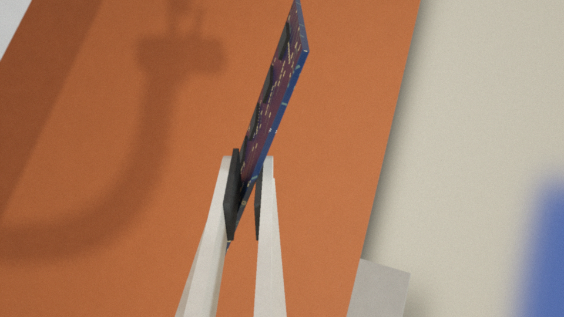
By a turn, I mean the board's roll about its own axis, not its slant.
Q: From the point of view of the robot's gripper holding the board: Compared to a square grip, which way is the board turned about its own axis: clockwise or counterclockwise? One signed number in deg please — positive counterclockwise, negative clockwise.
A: -20
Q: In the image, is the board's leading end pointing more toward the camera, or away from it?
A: Away
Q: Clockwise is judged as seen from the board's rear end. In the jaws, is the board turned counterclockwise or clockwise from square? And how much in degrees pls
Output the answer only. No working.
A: Clockwise, 20°
